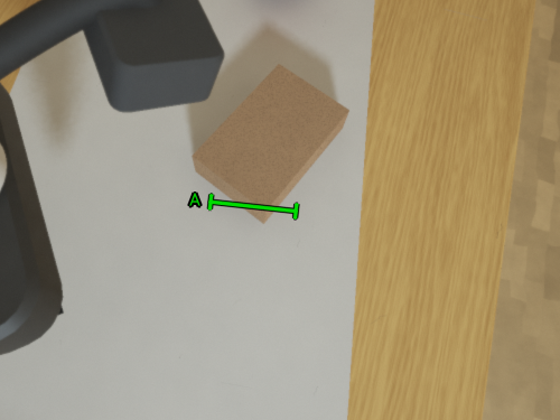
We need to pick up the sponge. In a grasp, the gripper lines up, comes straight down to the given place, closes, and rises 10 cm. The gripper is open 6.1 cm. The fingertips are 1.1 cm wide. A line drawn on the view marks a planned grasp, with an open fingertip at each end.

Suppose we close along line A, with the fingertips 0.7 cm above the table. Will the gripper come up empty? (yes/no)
yes
